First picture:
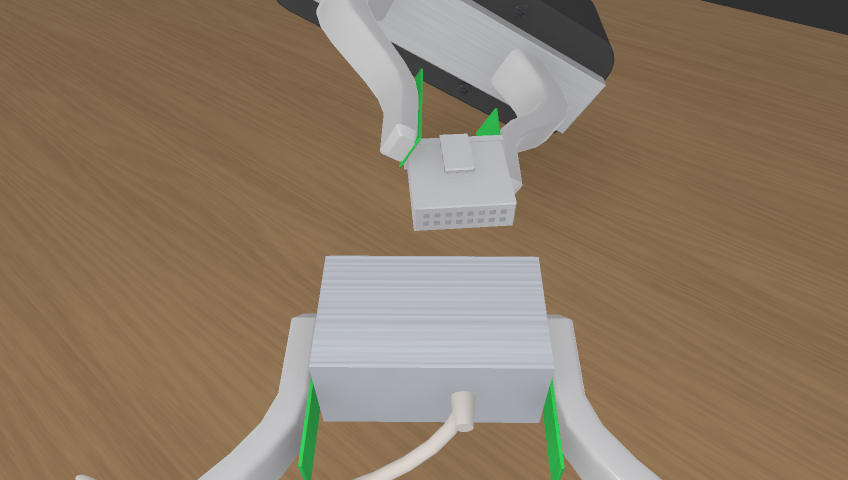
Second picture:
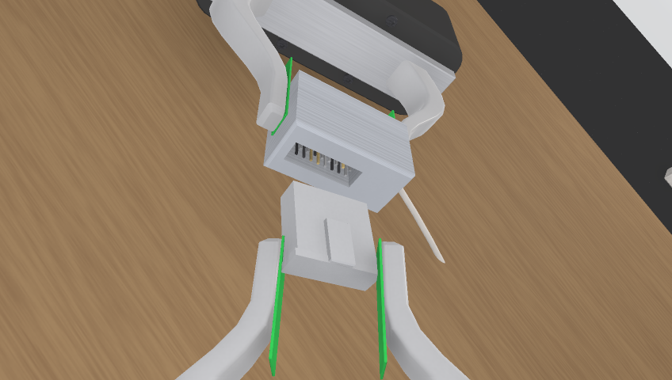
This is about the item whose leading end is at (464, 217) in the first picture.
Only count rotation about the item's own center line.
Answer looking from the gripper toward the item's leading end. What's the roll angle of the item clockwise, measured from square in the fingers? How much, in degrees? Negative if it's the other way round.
30
